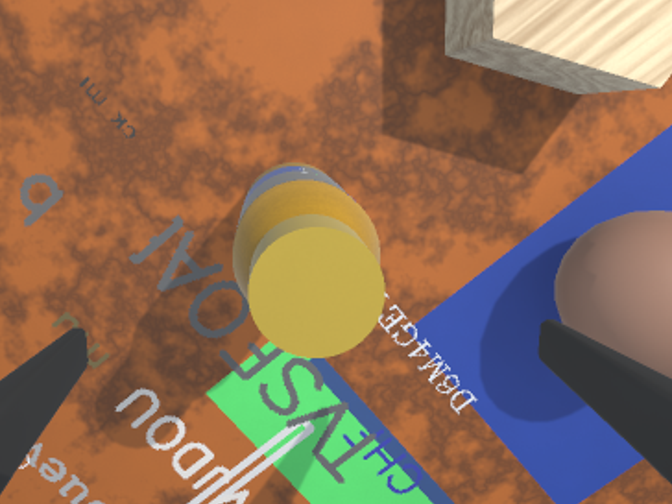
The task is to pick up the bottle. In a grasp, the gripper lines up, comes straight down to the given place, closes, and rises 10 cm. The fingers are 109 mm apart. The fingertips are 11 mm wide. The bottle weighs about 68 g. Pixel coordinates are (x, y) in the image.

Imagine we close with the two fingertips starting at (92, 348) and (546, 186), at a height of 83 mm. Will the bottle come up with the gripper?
Yes
